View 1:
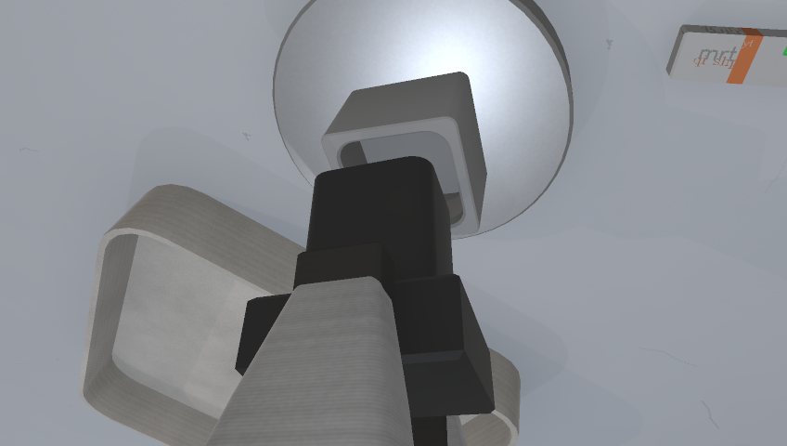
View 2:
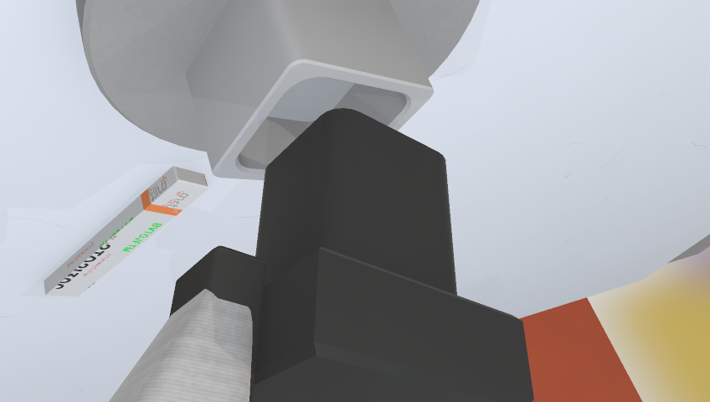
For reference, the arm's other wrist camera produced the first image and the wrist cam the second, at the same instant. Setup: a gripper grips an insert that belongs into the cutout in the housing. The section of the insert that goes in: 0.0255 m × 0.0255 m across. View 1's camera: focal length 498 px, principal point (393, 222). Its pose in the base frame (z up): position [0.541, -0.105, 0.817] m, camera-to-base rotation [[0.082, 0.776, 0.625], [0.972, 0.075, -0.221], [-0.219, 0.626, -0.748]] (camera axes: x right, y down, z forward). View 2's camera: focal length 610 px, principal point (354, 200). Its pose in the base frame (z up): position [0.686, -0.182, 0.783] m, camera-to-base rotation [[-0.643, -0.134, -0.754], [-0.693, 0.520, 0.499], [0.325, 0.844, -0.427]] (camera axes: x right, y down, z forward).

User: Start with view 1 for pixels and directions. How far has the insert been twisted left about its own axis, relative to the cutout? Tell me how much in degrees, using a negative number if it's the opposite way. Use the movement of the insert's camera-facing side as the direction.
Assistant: -1
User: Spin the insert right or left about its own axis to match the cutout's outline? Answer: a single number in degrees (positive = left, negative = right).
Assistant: 1
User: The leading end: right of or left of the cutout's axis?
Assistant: Left
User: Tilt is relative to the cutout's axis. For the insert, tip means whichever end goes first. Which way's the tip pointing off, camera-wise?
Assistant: Toward the camera.
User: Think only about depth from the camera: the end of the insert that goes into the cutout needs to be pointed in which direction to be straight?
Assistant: Away from the camera
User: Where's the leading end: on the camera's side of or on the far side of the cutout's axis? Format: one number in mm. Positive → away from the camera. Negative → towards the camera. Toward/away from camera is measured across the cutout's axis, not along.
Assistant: -1.4
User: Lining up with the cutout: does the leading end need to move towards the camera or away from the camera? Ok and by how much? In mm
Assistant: Away, 1.4 mm
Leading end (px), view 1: (385, 200)
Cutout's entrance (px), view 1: (401, 186)
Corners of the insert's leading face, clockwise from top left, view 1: (307, 174), (428, 152), (453, 222), (350, 237)
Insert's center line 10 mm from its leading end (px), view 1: (384, 239)
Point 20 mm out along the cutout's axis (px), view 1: (381, 242)
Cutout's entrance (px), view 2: (324, 134)
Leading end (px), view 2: (354, 169)
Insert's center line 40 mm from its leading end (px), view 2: (350, 397)
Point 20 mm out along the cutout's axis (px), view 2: (360, 229)
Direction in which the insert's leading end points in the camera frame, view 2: [0.01, -0.84, 0.55]
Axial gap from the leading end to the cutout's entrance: 8.4 mm
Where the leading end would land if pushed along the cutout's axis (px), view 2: (339, 131)
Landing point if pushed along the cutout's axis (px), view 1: (393, 178)
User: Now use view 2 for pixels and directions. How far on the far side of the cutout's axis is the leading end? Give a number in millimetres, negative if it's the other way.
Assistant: 0.9
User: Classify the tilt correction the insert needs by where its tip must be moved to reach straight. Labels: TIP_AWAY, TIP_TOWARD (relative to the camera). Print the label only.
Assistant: TIP_TOWARD
